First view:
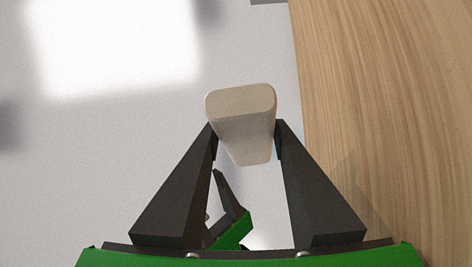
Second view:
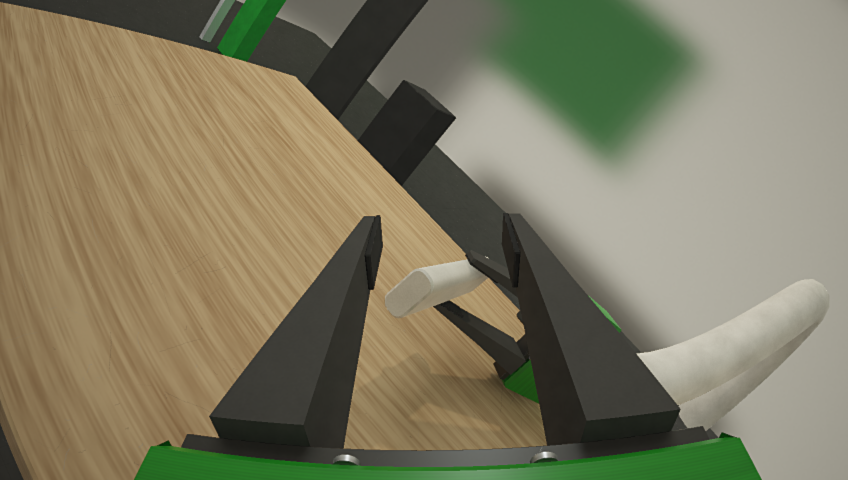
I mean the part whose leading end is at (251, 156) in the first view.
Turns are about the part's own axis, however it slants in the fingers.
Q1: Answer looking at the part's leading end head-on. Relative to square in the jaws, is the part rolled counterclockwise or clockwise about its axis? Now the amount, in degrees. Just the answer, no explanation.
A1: clockwise, 6°
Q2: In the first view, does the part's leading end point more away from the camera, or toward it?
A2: away
